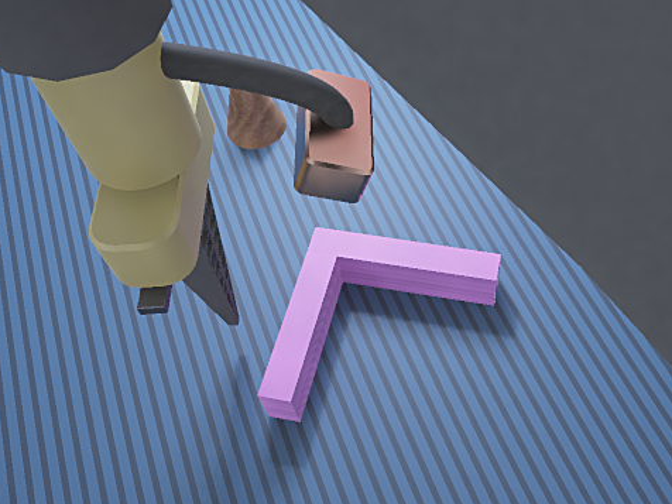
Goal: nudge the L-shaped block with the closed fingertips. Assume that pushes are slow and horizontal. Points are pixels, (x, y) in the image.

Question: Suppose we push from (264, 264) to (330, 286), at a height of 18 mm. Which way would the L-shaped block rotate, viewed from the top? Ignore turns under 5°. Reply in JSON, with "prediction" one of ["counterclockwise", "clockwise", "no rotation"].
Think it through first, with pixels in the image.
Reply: In the image, it goes mostly right.
The center of mass is at (360, 295).
The push's line passes through the center of mass.
Pushing right, through the center of mass, slides it with almost no turn.
Answer: {"prediction": "no rotation"}
